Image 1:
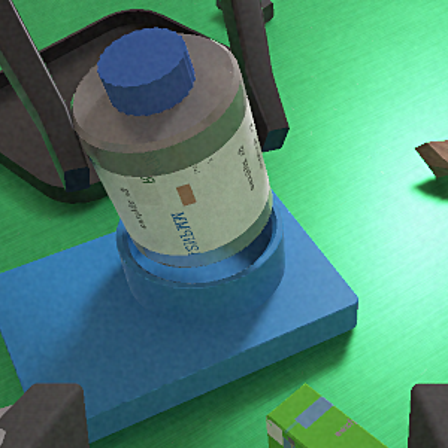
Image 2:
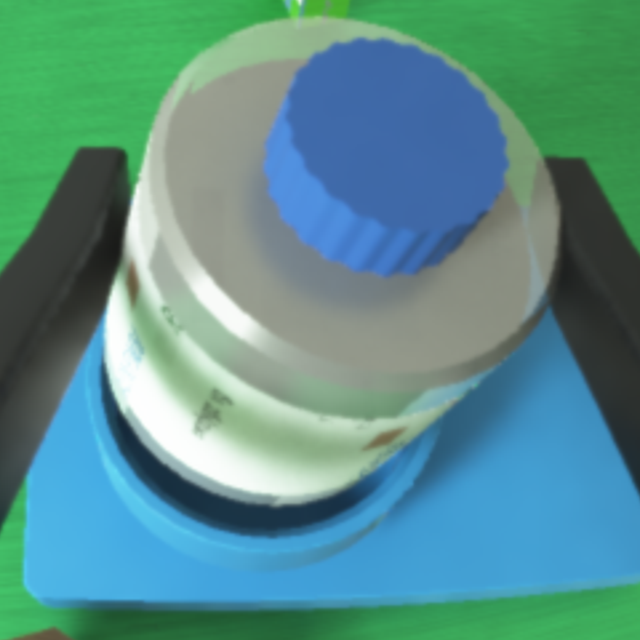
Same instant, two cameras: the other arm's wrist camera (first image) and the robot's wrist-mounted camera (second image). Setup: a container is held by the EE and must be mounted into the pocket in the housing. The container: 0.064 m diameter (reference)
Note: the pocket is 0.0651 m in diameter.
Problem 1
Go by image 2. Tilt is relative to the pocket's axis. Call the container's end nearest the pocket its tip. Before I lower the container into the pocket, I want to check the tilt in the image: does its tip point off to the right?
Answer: No
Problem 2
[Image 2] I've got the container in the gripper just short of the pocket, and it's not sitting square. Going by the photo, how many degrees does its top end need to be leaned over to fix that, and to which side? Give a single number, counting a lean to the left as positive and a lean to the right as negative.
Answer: 9°
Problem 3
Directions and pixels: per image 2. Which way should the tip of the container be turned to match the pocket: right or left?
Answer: Right
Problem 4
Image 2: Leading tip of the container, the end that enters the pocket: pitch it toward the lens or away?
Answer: Away
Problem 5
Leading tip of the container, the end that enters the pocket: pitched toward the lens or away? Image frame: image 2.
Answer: Toward the lens
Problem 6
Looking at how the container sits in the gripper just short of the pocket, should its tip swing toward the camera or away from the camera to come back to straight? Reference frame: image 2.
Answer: Its tip should swing 2° away from the camera.
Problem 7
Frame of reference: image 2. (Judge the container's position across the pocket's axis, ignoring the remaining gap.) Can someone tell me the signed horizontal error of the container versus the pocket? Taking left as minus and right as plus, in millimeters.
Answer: -1.6 mm
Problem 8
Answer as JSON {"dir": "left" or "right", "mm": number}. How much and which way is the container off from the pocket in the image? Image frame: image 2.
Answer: {"dir": "left", "mm": 1.6}
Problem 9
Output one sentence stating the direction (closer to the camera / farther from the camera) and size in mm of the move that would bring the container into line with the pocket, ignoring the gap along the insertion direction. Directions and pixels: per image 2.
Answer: Move it 1.3 mm closer to the camera.
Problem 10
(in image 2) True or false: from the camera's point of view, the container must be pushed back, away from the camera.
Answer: False
